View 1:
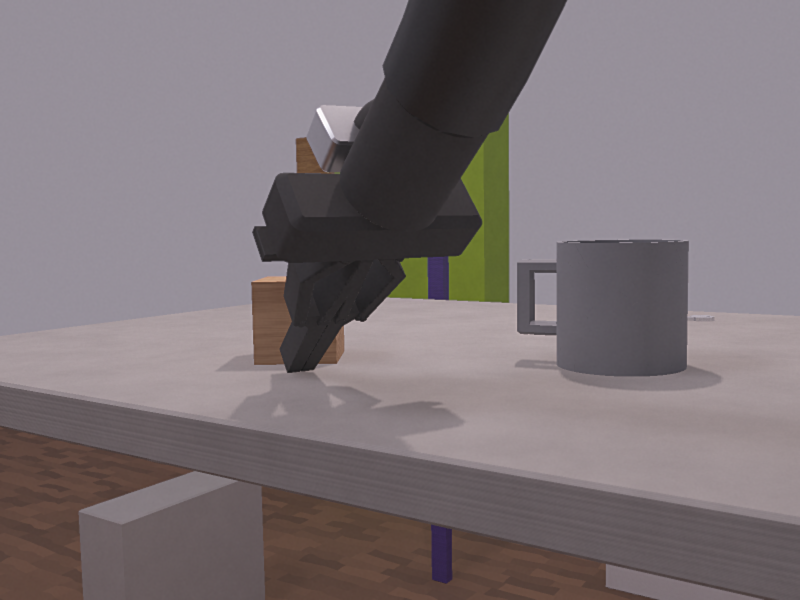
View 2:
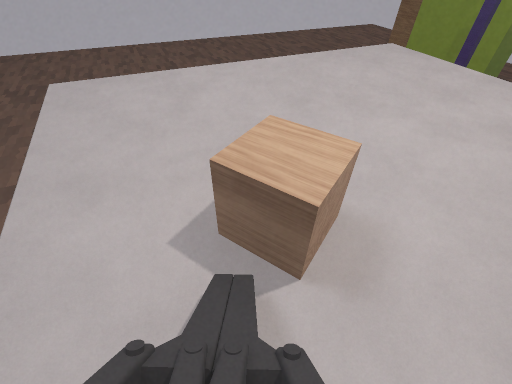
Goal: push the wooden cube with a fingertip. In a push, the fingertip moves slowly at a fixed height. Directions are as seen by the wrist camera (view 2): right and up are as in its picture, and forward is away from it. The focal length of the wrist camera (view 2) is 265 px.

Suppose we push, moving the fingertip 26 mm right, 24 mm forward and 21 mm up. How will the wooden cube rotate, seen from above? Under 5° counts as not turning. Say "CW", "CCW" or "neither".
CCW

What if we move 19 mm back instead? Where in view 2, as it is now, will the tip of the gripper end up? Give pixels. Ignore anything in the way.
[229, 310]
